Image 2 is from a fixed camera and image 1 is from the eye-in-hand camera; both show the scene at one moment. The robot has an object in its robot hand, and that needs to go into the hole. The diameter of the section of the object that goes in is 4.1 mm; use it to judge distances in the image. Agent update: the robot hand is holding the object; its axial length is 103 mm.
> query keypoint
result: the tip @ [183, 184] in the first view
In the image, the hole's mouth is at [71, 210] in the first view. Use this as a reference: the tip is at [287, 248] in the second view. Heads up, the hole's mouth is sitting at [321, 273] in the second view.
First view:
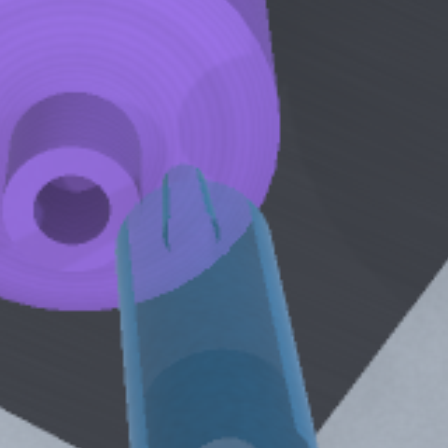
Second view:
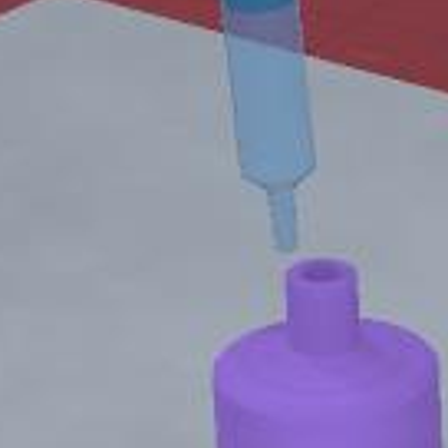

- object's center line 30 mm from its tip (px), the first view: [210, 365]
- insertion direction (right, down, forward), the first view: [-0.02, -0.44, 0.90]
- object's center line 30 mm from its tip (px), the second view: [265, 53]
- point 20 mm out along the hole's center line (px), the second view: [314, 143]
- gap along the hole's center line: 0.8 mm
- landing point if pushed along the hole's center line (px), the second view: [287, 253]
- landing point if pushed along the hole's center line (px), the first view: [183, 179]

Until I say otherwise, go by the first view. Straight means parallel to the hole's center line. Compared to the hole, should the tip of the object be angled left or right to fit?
Right.

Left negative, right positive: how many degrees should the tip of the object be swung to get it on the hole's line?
2°

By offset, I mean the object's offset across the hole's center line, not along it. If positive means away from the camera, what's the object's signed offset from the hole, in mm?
-2.7 mm

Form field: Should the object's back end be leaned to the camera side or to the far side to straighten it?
The back end should be leaned 3° to the far side.

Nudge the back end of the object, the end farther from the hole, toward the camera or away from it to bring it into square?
Away from it

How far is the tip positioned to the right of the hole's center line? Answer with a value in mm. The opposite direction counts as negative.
8.3

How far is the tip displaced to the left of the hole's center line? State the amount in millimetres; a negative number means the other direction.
-8.3
